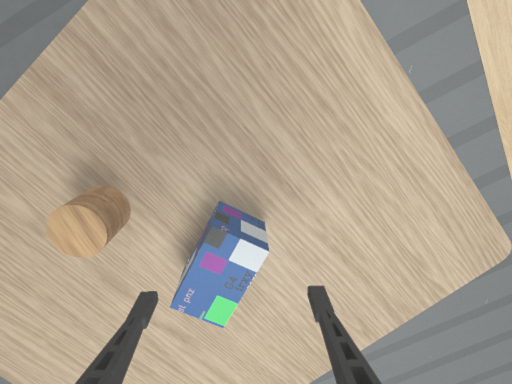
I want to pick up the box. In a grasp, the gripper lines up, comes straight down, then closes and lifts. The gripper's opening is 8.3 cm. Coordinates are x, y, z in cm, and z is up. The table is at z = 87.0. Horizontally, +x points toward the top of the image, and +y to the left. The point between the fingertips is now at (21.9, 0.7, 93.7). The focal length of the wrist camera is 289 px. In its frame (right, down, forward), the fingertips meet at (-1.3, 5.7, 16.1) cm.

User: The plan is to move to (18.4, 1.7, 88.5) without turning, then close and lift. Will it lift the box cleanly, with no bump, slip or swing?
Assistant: No

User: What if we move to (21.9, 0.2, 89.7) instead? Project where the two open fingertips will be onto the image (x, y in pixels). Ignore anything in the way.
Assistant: (181, 257) and (302, 253)

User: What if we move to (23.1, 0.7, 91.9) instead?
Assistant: (164, 259) and (302, 255)

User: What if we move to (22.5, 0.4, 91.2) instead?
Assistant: (173, 260) and (304, 256)

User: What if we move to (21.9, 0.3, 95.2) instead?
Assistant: (157, 314) and (320, 309)

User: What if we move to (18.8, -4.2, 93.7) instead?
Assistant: (247, 337) and (385, 332)

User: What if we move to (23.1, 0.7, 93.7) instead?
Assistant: (155, 277) and (308, 272)

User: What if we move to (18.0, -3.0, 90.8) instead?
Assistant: (230, 313) and (348, 309)

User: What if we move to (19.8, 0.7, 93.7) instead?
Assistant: (162, 325) and (305, 320)
